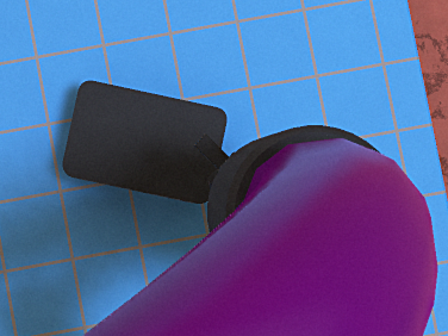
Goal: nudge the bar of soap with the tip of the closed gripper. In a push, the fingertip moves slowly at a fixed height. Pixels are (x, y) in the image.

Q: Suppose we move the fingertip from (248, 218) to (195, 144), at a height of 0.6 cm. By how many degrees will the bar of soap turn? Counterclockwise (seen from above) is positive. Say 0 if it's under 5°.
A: 17
